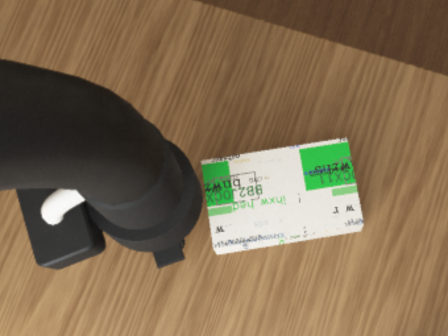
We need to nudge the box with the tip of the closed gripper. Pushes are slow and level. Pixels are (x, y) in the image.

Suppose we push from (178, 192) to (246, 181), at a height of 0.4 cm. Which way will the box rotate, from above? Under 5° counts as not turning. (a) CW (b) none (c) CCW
a
